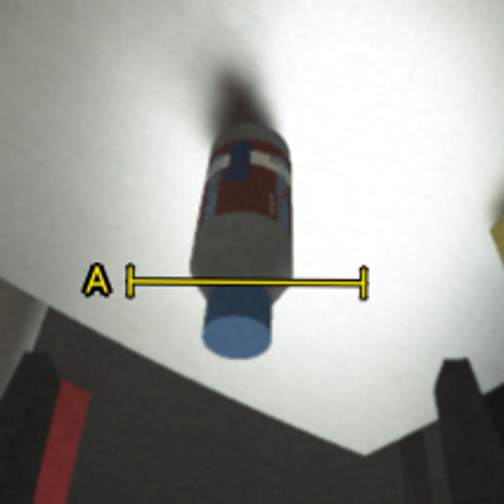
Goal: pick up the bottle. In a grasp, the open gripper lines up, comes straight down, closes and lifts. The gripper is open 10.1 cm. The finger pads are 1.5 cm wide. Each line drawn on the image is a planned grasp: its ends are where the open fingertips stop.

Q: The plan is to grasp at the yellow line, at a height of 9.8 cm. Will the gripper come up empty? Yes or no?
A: No
